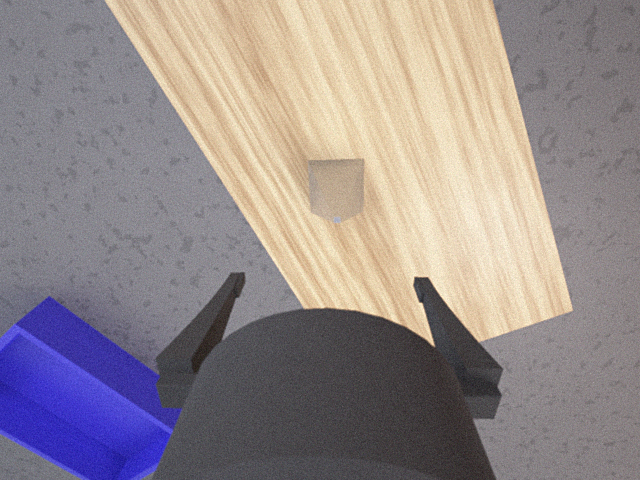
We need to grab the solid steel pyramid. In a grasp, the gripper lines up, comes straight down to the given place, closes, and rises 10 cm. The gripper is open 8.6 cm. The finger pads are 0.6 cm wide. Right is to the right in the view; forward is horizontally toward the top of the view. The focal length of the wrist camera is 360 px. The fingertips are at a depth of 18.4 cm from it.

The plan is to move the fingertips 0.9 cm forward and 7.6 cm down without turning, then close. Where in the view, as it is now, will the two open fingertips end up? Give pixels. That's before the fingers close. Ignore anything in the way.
[267, 206] and [392, 209]

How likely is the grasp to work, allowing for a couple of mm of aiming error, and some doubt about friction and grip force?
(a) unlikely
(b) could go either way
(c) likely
c
